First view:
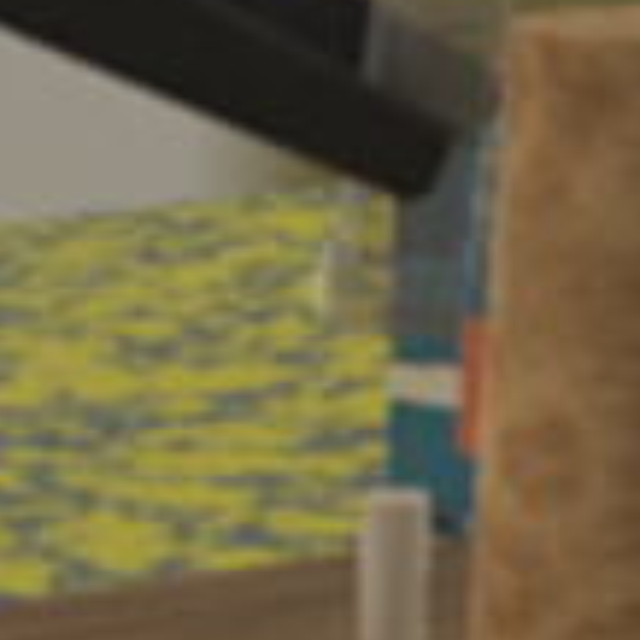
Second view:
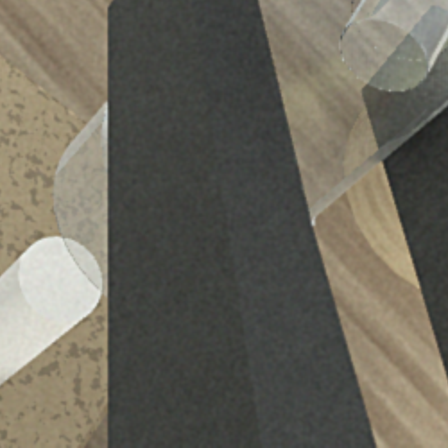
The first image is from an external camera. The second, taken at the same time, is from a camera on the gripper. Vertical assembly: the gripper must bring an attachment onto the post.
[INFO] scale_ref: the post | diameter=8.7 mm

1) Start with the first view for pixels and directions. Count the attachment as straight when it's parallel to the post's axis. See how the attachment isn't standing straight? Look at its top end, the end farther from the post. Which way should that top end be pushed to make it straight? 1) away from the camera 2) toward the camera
1

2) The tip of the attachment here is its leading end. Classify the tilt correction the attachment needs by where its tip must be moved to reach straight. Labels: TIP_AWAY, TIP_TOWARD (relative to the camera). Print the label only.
TIP_TOWARD

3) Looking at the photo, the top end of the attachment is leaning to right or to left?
right

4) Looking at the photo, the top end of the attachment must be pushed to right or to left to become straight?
left

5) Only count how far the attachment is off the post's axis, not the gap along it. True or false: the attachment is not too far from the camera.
True

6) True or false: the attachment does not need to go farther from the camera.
False

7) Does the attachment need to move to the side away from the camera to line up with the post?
Yes

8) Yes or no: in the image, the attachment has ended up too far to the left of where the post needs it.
Yes

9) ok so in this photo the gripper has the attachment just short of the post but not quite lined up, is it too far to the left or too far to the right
too far to the left

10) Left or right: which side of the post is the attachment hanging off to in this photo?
left
